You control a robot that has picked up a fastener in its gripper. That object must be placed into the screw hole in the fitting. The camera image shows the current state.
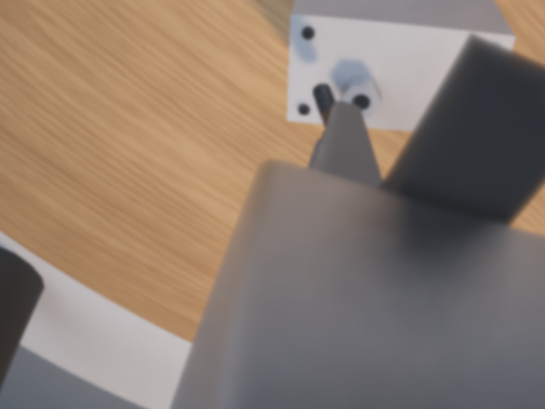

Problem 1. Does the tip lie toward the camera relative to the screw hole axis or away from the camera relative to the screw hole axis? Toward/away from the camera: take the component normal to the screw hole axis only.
toward

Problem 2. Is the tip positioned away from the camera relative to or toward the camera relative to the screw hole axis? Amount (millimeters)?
toward, 4.8 mm

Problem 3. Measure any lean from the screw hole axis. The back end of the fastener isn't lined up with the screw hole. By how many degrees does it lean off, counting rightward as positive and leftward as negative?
+16°
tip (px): (321,90)
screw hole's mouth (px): (361,102)
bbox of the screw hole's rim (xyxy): [350, 93, 371, 110]
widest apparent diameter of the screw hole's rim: 20 px
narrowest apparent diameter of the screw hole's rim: 17 px
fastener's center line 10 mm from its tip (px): (329,110)
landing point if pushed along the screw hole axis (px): (321,87)
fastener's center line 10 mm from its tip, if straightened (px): (319,109)
